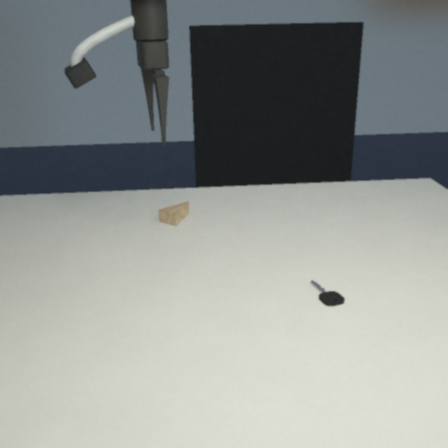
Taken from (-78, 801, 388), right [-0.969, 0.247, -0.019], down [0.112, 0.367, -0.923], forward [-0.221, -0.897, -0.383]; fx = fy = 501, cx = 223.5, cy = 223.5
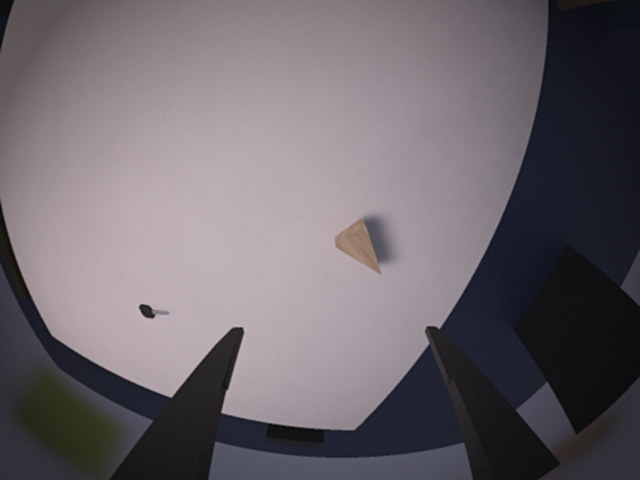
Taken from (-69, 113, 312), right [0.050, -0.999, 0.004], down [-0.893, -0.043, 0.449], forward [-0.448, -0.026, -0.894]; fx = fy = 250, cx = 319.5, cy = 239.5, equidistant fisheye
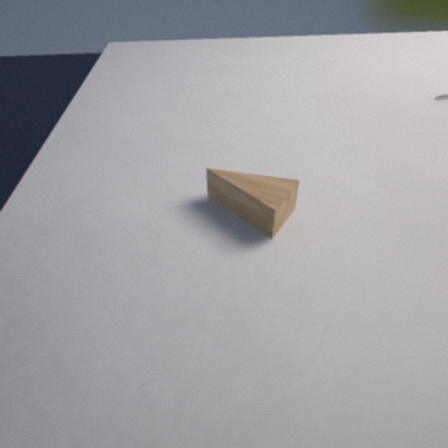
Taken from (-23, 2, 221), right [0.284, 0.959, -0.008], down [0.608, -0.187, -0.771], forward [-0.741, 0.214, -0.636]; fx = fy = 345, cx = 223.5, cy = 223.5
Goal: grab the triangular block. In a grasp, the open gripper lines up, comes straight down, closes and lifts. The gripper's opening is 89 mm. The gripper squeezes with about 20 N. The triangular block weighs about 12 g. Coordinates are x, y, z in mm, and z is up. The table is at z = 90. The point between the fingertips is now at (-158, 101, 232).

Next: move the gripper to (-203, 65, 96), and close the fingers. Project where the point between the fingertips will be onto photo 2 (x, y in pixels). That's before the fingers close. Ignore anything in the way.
(359, 264)

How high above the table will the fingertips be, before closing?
6 mm

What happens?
It's held firmly, and lifts cleanly.
